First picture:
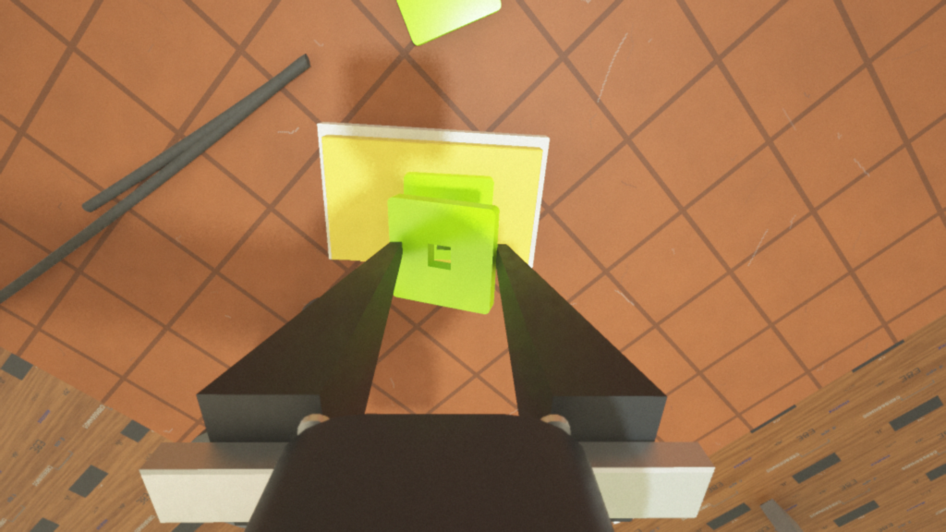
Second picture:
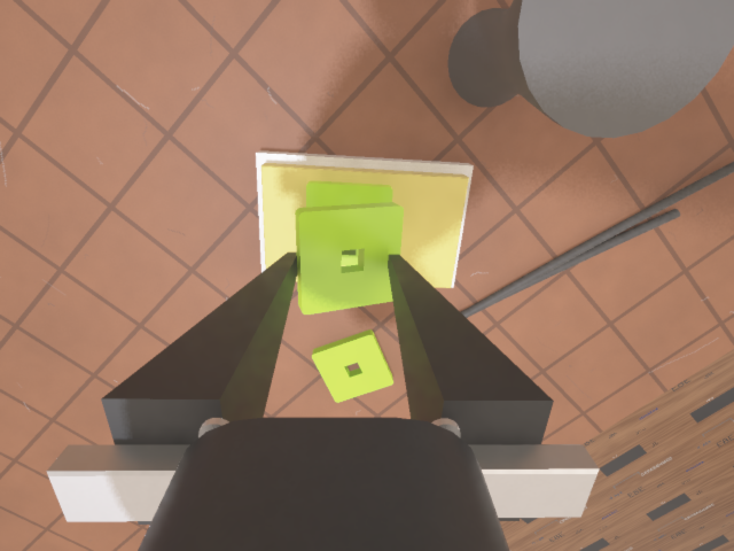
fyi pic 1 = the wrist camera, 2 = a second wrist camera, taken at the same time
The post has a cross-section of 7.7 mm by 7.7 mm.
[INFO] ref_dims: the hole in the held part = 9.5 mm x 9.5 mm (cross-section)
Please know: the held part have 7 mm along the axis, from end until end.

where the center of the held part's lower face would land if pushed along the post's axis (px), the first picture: (446, 241)

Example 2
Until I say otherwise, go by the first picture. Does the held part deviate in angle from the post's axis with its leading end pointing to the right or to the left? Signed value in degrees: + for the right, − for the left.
20

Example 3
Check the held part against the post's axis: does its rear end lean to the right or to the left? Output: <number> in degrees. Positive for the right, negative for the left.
-20
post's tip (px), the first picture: (446, 241)
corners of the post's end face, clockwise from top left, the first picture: (437, 232), (455, 233), (455, 250), (436, 249)
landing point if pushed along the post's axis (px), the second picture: (347, 246)
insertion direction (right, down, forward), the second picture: [-0.03, -0.40, 0.92]
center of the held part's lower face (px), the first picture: (445, 250)
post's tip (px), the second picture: (347, 246)
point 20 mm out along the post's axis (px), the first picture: (444, 260)
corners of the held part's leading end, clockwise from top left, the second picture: (294, 207), (396, 201), (390, 293), (298, 307)
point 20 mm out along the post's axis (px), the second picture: (347, 263)

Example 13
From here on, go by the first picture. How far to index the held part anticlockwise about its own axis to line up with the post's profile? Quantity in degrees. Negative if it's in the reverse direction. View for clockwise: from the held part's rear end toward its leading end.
-2

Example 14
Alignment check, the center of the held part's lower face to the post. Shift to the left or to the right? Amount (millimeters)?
0.0 mm
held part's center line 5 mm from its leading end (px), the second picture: (351, 259)
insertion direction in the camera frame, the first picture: [-0.03, -0.41, 0.91]
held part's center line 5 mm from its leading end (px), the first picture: (440, 255)
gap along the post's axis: 10.4 mm
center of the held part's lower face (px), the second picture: (347, 255)
